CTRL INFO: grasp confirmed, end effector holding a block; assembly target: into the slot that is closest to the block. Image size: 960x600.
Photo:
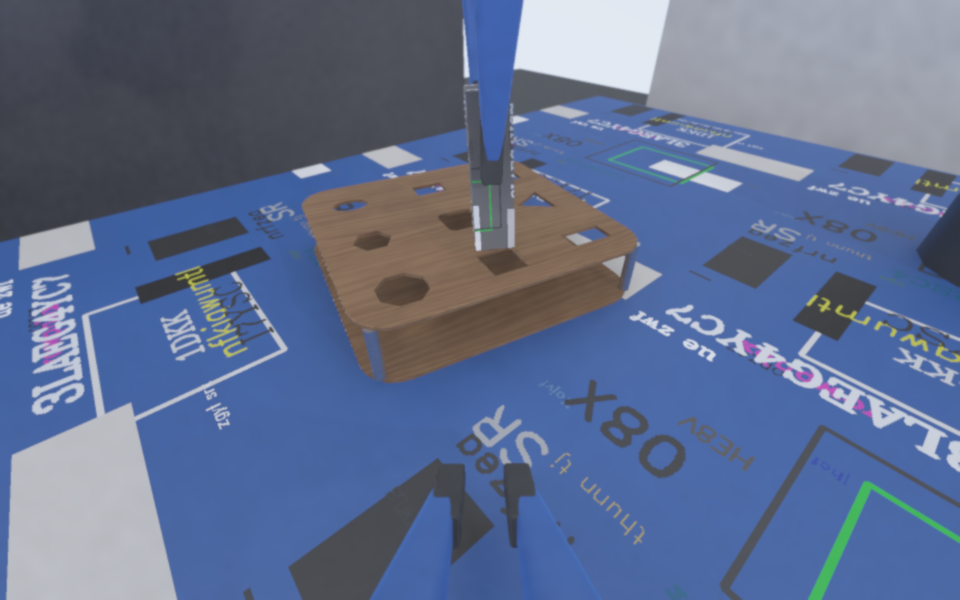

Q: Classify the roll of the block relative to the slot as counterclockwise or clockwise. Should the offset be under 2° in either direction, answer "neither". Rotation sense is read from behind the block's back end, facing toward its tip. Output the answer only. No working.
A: Clockwise

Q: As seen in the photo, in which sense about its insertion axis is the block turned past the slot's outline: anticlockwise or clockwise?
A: clockwise

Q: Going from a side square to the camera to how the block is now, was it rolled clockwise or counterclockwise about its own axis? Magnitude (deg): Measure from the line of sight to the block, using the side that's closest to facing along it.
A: Counterclockwise, 5°

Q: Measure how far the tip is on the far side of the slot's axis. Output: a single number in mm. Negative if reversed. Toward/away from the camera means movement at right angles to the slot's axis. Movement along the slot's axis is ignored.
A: 0.2

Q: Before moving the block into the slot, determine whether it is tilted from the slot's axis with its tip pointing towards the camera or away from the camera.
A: Towards

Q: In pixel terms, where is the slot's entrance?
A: (502, 259)

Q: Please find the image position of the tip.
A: (493, 241)

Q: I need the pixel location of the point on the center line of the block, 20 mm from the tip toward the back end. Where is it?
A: (491, 192)

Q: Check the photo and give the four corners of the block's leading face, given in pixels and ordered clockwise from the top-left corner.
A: (474, 235), (508, 232), (513, 247), (477, 250)

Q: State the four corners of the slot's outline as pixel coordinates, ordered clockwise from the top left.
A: (476, 255), (509, 246), (528, 263), (495, 274)

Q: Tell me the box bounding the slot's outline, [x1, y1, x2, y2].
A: [476, 246, 528, 274]

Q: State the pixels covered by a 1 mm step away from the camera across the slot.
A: 1.3

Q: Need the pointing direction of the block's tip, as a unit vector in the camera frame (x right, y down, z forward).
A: [0.05, 0.84, 0.54]

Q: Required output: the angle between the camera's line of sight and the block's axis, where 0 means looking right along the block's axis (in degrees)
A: 64°

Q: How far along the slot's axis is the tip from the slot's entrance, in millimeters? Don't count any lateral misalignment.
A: 8.3 mm

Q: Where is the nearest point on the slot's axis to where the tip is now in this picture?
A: (503, 241)

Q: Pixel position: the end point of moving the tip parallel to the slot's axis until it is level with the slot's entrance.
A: (493, 259)
